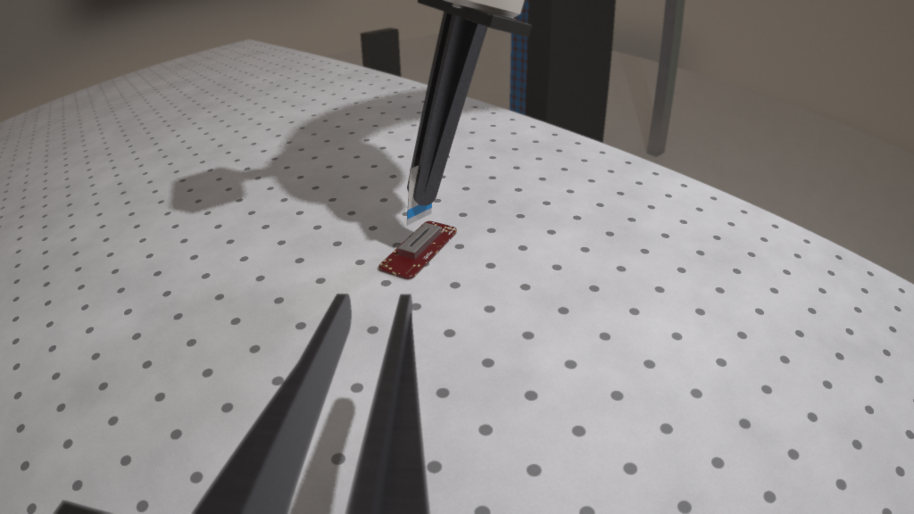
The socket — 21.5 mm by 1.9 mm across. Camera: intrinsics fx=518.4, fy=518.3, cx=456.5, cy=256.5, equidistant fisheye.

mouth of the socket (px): (419, 236)
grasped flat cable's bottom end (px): (419, 219)
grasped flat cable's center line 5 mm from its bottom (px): (419, 211)
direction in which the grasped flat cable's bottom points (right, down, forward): [-0.10, 0.83, 0.55]
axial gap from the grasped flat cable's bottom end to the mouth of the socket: 10 mm
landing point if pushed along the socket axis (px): (420, 234)
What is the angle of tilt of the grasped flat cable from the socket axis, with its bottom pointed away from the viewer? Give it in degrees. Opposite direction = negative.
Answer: 0
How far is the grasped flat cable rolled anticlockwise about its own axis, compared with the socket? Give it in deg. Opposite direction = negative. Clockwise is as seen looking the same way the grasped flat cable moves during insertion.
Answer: -12
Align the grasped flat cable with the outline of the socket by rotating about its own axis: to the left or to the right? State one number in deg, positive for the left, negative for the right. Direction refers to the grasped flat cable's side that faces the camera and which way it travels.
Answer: -12
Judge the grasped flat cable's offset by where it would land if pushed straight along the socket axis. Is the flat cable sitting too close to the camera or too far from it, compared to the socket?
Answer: Too far
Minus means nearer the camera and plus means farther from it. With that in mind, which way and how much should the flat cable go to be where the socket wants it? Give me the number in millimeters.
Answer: -2 mm
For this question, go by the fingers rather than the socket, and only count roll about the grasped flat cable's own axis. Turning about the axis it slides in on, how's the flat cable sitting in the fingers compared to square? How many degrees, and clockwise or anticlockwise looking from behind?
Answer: 26 degrees anticlockwise
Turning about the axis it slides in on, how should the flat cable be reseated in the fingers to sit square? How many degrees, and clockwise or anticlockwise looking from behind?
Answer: 26 degrees clockwise
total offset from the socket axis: 2 mm
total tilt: 7°
